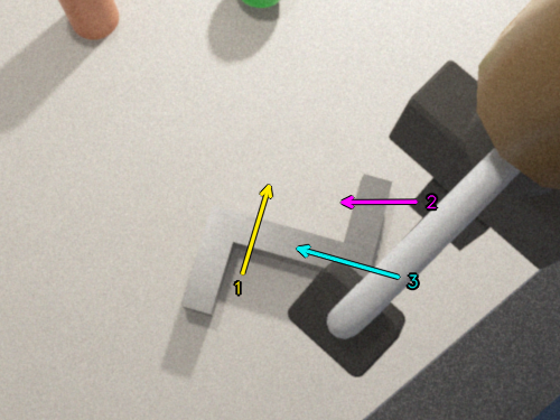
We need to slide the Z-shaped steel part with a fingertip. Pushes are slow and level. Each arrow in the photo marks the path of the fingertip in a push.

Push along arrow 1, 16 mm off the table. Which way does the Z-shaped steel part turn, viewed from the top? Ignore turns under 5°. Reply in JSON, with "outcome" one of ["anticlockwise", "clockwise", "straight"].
{"outcome": "clockwise"}
